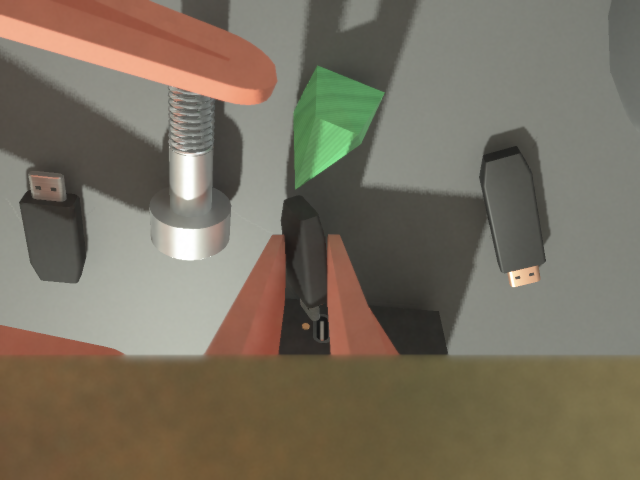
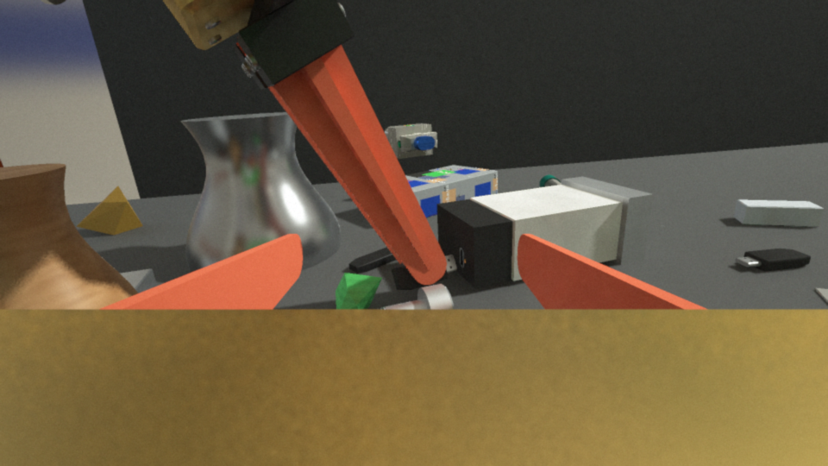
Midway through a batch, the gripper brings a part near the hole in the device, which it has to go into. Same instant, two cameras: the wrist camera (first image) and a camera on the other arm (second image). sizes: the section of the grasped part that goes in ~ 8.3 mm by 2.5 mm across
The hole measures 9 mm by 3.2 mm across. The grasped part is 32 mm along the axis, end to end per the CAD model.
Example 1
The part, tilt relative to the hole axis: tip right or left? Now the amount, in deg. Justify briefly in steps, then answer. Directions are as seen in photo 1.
Tip at (310,311)
30 mm back along its center line: (301,216)
If it were straight, that would be at (323,217)
The difference has a component of 22.4 px left
At about 4.32 px/mm, that's 22.4 / 4.32 = 5.2 mm
Its rear end leans asin(5.2 / 30) = 10° that way, so its tip points right
So: Right, 10°
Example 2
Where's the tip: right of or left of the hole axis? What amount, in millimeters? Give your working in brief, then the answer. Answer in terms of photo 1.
Tip at (310,311), hole at (322,328)
Gap along the axis ≈ 5.8 mm
Pushed straight in, it lands at (307,327)
Its miss has a component of 14.4 px left
Scale that way ≈ 3.78 px/mm
Offset = 14.4 / 3.78 = 3.8 mm
So: Left, 3.8 mm
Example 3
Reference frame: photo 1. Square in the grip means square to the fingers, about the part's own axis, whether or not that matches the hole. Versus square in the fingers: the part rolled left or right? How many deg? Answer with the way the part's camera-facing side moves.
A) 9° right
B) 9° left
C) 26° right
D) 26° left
C
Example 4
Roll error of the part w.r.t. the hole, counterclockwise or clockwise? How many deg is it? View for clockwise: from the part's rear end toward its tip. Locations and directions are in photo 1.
Counterclockwise, 26°
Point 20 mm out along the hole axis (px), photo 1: (331,270)
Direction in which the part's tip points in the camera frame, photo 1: [0.07, 0.81, 0.59]
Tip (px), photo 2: (454,262)
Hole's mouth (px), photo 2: (461,257)
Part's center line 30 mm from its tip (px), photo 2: (400,278)
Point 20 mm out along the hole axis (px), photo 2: (424,264)
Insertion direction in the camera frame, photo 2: [0.95, -0.15, 0.28]
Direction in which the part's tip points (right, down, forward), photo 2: [0.88, -0.21, 0.43]
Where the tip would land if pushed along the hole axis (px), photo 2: (464,260)
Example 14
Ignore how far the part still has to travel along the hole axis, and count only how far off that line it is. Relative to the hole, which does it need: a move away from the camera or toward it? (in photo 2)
away
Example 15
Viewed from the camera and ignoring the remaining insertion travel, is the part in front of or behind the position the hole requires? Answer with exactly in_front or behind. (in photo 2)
in_front
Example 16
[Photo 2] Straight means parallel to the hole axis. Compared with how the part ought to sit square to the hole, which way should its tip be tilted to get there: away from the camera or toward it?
Toward it
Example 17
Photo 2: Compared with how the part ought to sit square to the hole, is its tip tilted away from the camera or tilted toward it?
Away from the camera
